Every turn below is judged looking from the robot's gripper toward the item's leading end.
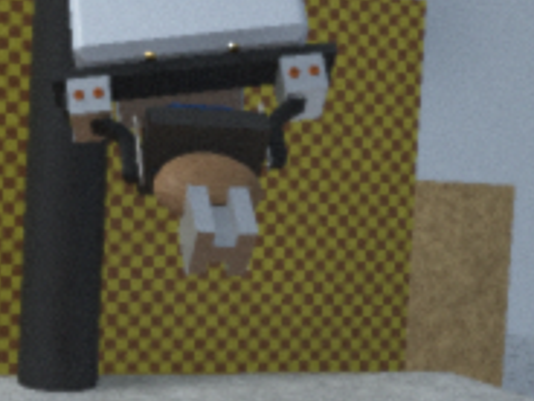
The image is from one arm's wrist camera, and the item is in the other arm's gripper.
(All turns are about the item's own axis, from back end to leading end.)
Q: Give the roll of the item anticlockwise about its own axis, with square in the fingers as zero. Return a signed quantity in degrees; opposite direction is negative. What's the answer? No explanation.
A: 11
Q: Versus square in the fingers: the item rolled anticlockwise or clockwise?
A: Anticlockwise
